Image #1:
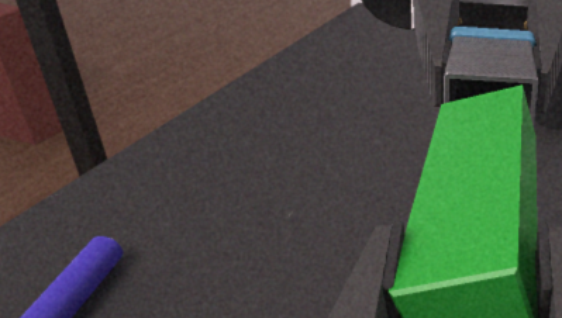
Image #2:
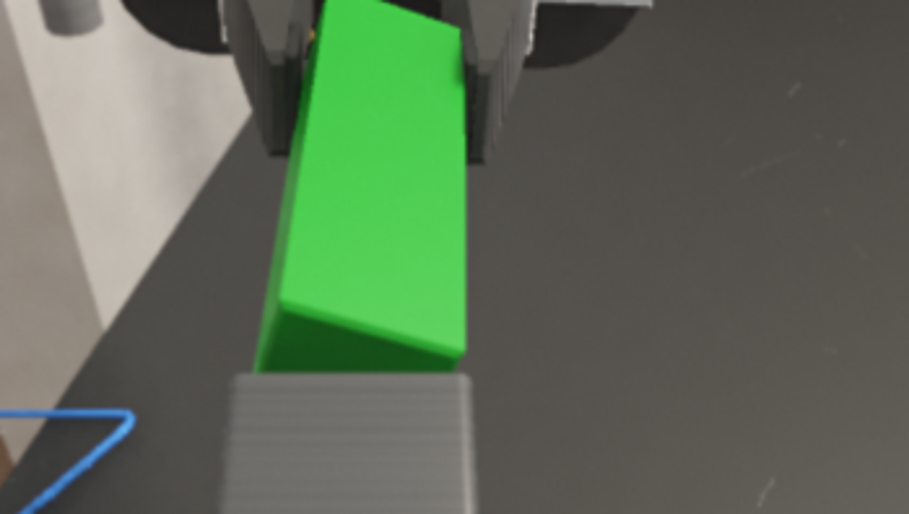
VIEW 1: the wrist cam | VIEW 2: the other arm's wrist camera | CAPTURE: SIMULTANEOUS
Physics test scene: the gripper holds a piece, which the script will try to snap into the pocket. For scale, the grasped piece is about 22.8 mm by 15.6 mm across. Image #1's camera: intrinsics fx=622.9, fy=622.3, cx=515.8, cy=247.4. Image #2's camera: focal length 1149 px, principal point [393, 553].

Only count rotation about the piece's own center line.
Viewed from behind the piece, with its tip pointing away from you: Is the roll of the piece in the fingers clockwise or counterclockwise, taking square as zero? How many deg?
16° counterclockwise
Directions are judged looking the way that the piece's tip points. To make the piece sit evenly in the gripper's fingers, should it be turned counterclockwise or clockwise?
clockwise
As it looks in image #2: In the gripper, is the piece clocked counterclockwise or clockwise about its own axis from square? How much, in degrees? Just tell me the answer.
16° clockwise
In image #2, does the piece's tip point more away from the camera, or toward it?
toward
